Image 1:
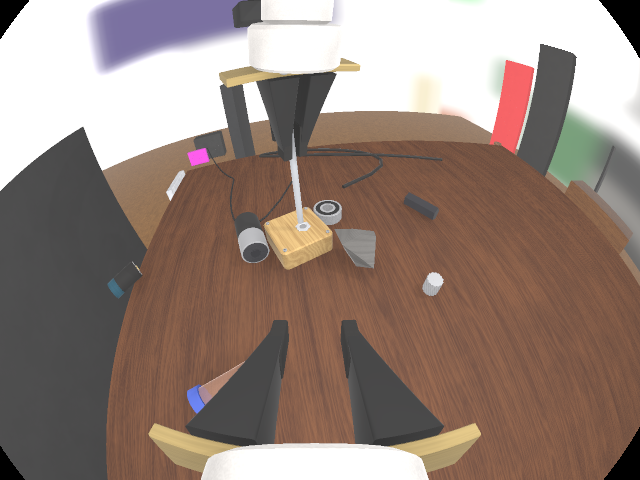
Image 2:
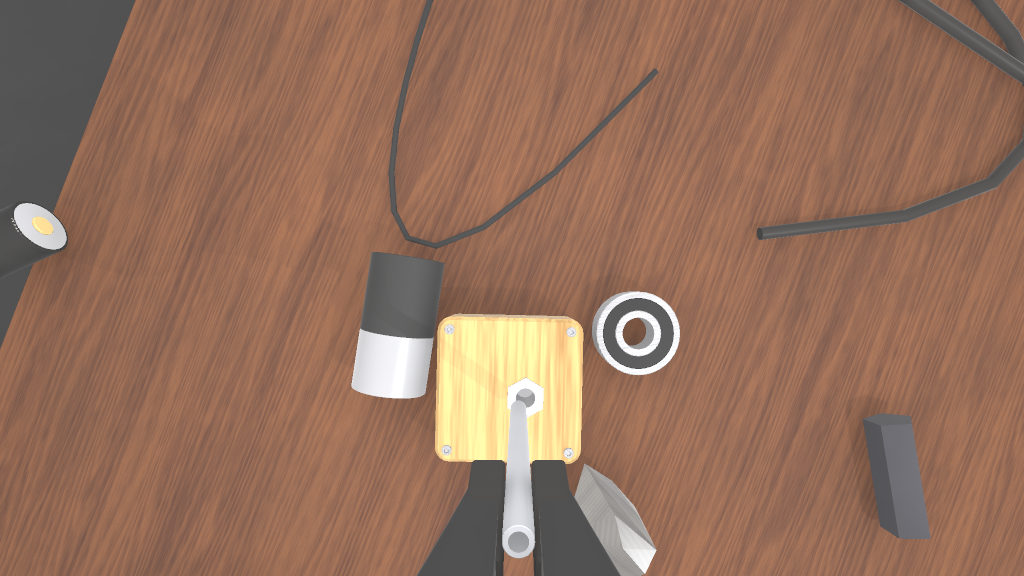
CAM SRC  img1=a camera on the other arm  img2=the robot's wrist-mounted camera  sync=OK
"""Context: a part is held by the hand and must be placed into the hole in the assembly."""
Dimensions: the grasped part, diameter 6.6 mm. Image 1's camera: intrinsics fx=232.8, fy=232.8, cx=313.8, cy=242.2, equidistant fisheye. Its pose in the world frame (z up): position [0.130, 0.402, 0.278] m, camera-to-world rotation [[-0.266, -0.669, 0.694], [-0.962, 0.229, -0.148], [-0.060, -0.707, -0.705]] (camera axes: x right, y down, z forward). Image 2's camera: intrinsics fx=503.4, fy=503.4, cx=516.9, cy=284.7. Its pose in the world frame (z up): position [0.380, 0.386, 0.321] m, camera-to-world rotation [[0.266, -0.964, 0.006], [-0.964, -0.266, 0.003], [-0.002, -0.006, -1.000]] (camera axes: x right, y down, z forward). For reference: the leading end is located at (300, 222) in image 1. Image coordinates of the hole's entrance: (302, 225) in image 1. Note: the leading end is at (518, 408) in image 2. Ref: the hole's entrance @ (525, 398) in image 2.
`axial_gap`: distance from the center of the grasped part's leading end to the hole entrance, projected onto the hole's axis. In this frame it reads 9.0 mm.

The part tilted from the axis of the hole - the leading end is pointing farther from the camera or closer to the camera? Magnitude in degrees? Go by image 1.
0.0 degrees
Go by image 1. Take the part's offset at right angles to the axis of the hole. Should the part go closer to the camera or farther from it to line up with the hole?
Farther
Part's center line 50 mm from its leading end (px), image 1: (295, 183)
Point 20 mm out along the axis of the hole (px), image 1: (301, 212)
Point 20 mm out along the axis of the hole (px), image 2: (526, 409)
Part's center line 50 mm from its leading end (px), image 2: (518, 445)
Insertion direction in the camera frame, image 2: [0.00, 0.01, 1.00]
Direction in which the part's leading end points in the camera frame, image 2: [0.00, 0.01, 1.00]
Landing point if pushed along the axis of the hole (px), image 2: (518, 403)
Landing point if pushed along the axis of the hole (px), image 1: (301, 227)
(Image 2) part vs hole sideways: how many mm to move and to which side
3.1 mm, right
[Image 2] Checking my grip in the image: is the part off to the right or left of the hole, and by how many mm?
Left, 3.1 mm
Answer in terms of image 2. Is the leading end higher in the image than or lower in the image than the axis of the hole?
Lower
